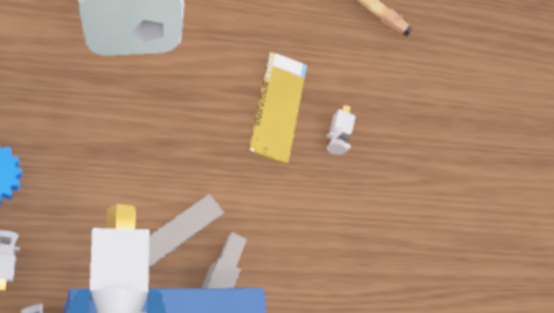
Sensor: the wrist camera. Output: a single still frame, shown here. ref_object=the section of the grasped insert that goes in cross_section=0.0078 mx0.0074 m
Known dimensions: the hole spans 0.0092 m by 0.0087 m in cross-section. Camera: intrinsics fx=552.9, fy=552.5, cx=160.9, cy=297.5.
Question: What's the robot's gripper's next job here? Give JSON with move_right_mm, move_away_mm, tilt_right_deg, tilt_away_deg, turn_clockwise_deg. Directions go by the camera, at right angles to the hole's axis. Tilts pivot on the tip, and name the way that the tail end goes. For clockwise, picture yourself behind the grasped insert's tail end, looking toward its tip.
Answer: {"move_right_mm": 9.9, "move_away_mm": -6.5, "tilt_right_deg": 5, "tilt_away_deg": -3, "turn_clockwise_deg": 0}
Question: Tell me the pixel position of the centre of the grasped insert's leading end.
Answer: (122, 208)
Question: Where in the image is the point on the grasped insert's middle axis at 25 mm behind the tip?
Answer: (119, 302)
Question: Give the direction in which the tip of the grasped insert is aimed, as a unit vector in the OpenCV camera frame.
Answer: [0.02, -0.99, 0.16]
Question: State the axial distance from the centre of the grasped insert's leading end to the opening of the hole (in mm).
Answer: 49 mm
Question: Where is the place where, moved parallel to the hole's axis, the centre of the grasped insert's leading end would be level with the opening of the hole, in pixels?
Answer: (114, 48)
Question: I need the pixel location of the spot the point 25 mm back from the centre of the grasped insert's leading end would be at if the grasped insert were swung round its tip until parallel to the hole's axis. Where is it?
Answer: (127, 300)
